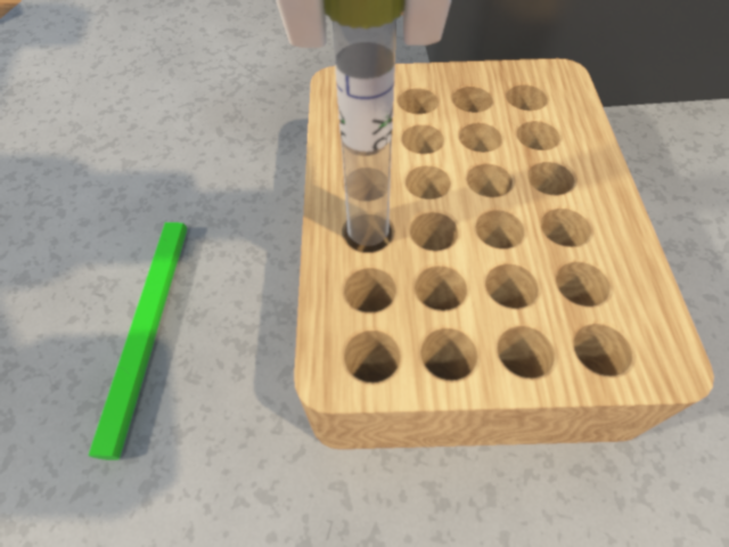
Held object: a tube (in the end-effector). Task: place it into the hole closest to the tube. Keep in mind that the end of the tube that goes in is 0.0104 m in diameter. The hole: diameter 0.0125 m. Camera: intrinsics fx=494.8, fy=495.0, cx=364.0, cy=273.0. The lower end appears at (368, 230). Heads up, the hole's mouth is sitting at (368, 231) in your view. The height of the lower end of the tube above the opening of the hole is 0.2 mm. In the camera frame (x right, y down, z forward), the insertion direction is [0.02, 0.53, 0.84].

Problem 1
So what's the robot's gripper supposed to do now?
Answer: It's lined up and straight, so push it straight in.
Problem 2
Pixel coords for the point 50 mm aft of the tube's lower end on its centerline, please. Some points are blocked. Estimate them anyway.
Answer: (364, 51)
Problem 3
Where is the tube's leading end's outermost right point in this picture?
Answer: (386, 230)
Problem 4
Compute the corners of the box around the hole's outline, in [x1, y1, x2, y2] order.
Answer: [344, 212, 392, 251]
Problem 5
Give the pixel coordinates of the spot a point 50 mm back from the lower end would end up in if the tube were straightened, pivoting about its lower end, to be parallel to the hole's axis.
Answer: (364, 51)
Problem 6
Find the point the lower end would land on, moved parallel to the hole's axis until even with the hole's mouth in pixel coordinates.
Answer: (368, 231)
